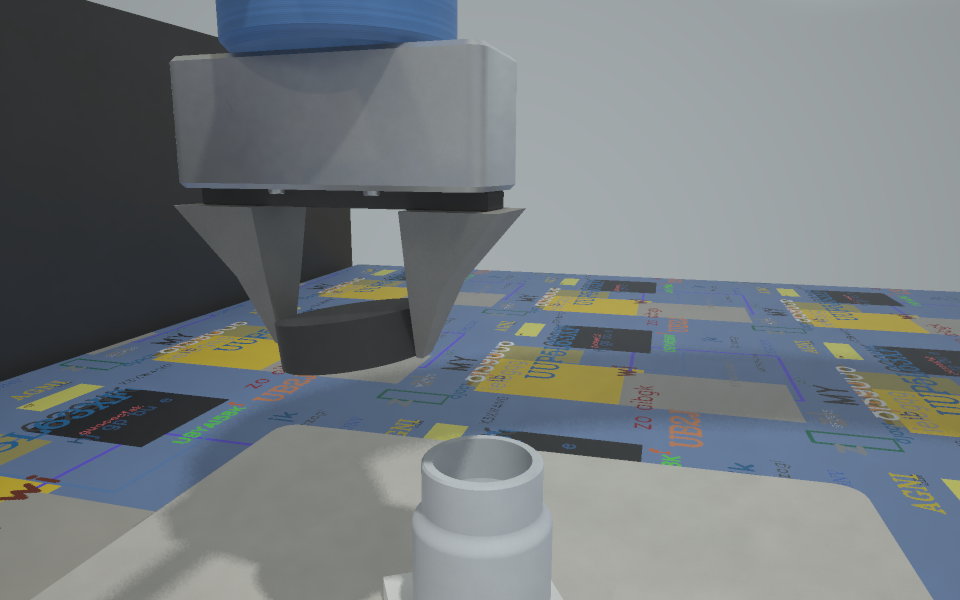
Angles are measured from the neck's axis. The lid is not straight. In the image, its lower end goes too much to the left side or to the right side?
right
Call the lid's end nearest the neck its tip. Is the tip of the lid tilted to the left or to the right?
The tip is tilted to the right.
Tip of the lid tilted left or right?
Right
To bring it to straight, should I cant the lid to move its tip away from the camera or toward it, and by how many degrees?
Tip away from the camera, 5°
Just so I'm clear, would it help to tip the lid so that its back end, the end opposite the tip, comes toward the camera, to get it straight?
Yes
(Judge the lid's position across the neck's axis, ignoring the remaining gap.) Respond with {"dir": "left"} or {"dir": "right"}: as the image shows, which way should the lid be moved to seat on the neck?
{"dir": "right"}
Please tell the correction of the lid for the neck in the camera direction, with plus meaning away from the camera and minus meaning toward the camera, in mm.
+4.3 mm
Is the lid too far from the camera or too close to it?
Too close to the camera, by 4.3 mm.
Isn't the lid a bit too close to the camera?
Yes
